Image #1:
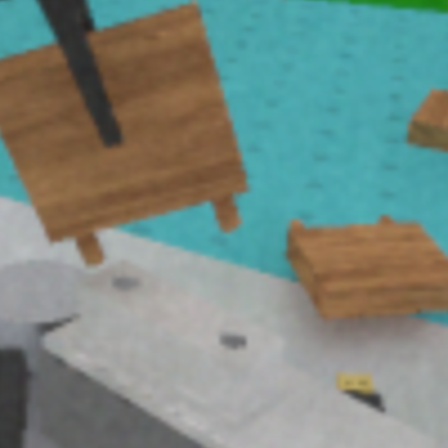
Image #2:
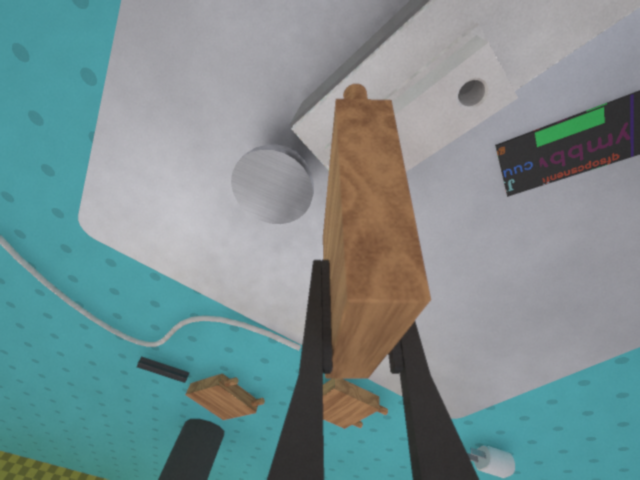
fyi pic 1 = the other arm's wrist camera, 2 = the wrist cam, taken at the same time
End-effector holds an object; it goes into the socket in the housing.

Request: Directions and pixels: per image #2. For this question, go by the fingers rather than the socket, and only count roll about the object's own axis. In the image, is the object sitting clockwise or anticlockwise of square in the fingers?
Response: clockwise
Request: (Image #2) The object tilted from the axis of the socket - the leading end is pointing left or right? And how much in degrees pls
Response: Left, 5°
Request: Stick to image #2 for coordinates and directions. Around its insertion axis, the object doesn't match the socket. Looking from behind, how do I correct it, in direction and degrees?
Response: Clockwise by 45°
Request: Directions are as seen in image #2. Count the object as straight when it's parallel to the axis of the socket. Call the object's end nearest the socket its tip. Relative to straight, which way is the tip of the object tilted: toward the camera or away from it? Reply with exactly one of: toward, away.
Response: toward
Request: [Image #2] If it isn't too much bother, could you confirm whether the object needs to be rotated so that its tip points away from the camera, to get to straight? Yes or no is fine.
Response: Yes
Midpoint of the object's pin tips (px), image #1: (162, 243)
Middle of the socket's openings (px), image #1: (176, 309)
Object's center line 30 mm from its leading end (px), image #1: (131, 161)
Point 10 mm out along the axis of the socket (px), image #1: (178, 278)
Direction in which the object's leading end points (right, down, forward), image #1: [0.27, 0.71, 0.64]
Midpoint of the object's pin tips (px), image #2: (346, 150)
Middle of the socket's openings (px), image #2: (413, 135)
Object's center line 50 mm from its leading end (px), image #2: (356, 286)
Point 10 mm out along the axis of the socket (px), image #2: (415, 147)
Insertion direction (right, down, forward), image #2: [0.15, -0.62, 0.77]
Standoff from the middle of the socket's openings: 9.1 mm
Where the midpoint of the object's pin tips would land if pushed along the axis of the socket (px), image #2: (348, 140)
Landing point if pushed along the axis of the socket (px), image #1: (161, 270)
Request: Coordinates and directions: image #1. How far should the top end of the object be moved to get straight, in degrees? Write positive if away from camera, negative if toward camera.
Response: +10°
